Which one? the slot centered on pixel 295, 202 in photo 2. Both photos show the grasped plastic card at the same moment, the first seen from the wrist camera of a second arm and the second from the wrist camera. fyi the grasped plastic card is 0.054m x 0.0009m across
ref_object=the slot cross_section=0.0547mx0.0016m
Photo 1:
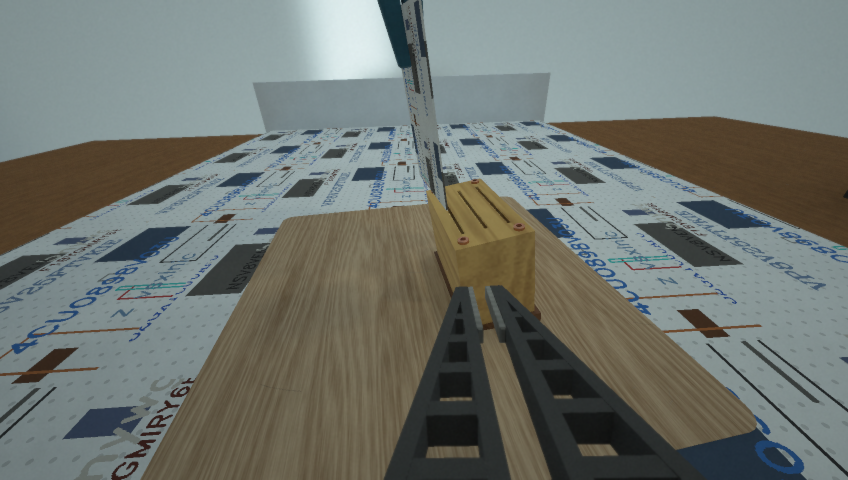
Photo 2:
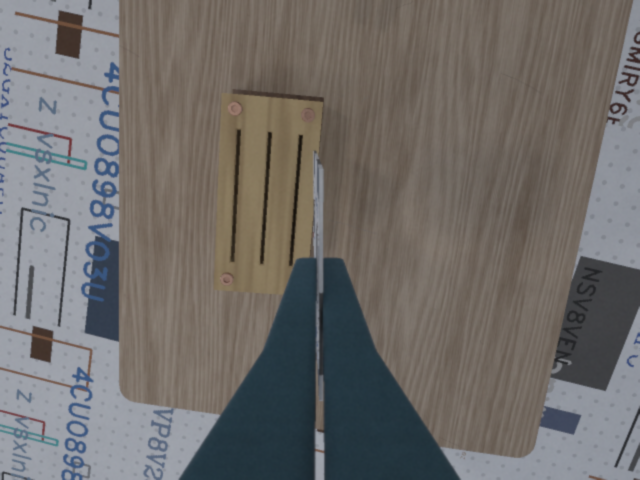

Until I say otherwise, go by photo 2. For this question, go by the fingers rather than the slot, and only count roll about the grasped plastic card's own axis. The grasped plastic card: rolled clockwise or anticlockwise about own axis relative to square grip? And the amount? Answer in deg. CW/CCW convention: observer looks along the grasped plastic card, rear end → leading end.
0°
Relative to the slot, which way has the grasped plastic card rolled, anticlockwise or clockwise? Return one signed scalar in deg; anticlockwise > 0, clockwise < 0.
5
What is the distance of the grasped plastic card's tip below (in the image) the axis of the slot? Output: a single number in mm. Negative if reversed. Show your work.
Leading end at (314, 221), slot at (295, 202)
Gap along the axis ≈ 13.4 mm
Pushed straight in, it lands at (313, 214)
Its miss has a component of 11.5 px toward the bottom of the picture
Scale that way ≈ 2.4 px/mm
Offset = 11.5 / 2.4 = 4.8 mm
Final answer: 4.8
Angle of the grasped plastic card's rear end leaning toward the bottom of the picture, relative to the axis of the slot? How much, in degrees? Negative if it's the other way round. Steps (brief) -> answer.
Leading end at (314, 221)
50 mm back along its center line: (317, 252)
If it were straight, that would be at (319, 259)
The difference has a component of 7.0 px toward the top of the picture
At about 3.29 px/mm, that's 7.0 / 3.29 = 2.1 mm
Its rear end leans asin(2.1 / 50) = 2° that way, so its leading end points toward the bottom of the picture
Final answer: -2
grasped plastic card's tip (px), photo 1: (432, 190)
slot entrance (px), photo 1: (450, 211)
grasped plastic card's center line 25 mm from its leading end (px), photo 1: (425, 147)
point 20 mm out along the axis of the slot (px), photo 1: (445, 179)
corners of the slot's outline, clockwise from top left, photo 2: (298, 136), (302, 137), (292, 264), (288, 264)
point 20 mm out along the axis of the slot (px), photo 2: (295, 212)
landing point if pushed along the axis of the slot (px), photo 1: (435, 211)
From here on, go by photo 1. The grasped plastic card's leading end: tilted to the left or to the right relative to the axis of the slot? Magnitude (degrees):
left, 1°
